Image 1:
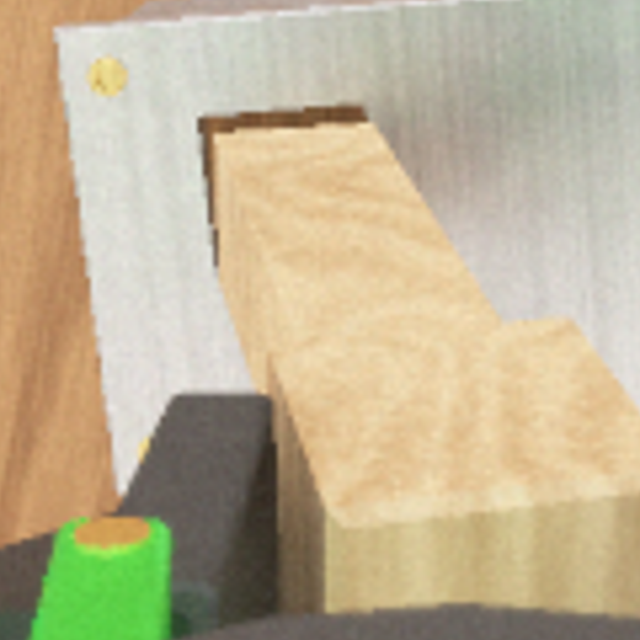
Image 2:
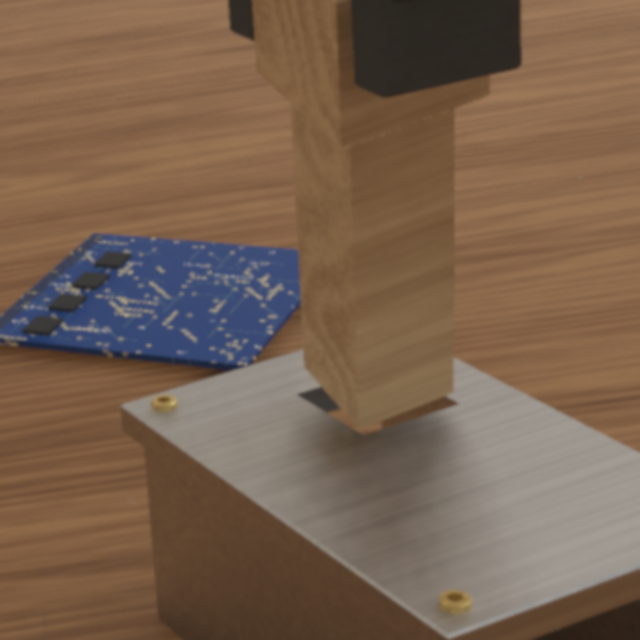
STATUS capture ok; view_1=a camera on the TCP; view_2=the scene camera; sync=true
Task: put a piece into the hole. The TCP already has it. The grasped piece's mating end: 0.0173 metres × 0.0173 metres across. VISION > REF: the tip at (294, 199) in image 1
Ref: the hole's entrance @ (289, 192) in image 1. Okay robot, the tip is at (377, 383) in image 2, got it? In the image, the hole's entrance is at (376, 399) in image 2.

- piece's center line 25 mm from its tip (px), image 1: (337, 291)
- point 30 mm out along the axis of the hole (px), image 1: (259, 264)
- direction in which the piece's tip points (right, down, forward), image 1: [-0.26, -0.35, 0.90]
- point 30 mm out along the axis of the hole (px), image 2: (369, 230)
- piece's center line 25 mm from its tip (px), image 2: (374, 265)
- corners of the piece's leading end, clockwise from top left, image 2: (311, 372), (393, 340), (446, 394), (361, 428)
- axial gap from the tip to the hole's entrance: 3.2 mm
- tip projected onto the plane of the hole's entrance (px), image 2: (378, 400)
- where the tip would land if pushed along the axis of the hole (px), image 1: (296, 193)
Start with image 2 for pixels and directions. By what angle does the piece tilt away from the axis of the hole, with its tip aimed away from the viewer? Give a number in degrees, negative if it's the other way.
17
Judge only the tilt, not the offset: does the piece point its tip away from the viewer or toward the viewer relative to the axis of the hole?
away
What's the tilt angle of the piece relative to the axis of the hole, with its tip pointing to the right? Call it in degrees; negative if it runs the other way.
-1
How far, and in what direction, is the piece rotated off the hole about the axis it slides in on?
5 degrees clockwise
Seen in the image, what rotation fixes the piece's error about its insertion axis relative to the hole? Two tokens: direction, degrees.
anticlockwise 5
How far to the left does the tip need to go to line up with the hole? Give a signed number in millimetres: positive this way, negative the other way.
0.3
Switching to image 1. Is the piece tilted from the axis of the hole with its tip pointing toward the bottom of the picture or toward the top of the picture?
up
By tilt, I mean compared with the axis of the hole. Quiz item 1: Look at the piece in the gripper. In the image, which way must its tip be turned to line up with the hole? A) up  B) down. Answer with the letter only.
B
